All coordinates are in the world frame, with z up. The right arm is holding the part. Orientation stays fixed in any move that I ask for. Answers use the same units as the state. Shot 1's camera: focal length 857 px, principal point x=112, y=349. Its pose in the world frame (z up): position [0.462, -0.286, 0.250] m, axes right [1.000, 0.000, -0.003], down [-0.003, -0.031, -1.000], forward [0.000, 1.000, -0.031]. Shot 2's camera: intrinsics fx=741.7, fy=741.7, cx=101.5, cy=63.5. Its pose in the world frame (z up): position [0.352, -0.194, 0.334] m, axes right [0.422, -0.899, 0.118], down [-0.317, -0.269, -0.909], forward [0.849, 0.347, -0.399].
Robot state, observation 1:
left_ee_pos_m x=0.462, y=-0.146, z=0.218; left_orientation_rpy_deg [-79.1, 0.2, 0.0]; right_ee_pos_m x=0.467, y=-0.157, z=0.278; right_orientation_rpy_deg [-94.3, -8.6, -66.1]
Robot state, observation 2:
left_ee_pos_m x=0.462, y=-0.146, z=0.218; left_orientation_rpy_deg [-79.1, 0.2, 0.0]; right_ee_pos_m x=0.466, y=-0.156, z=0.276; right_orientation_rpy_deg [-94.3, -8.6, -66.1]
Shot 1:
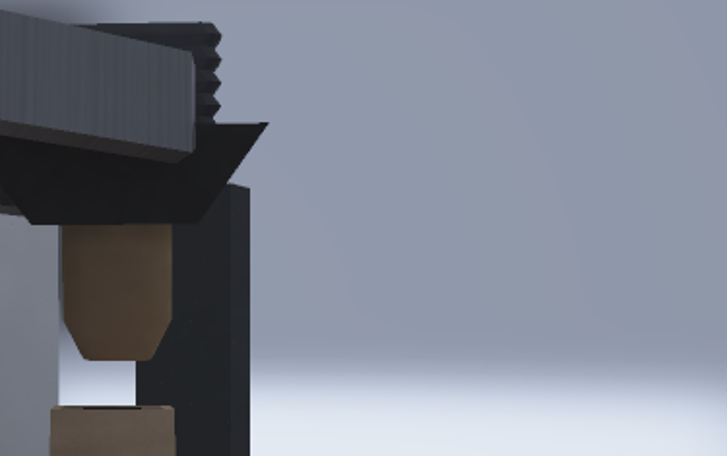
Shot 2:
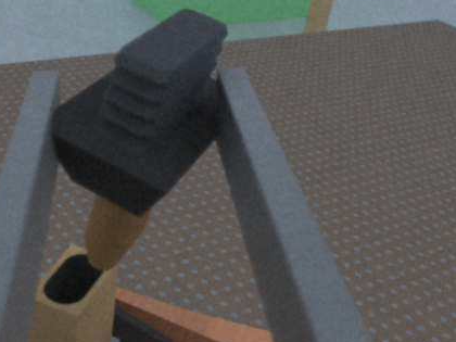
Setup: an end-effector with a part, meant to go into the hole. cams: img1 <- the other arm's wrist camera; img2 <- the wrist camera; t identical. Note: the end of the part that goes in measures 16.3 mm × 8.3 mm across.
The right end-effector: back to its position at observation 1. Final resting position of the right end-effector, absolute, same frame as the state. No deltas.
x=0.467, y=-0.157, z=0.278

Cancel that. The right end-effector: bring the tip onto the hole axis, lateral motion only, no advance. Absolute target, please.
x=0.465, y=-0.150, z=0.276

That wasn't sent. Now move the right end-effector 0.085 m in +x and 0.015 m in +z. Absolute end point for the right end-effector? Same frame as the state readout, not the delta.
x=0.551, y=-0.156, z=0.291
